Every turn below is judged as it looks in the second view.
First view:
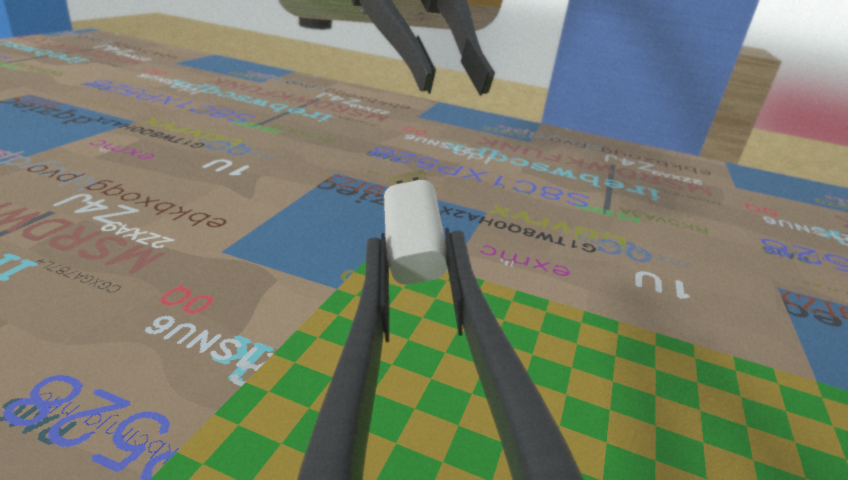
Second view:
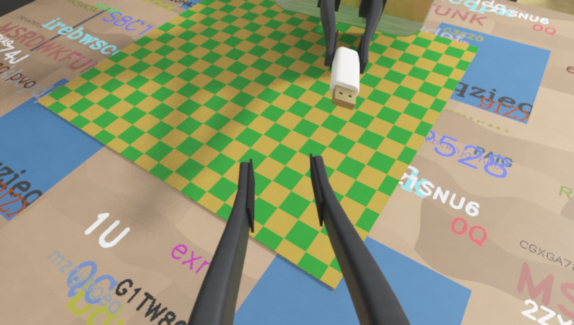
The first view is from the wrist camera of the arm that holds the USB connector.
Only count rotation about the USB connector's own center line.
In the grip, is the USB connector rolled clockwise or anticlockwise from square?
Clockwise

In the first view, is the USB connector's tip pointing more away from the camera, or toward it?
Away
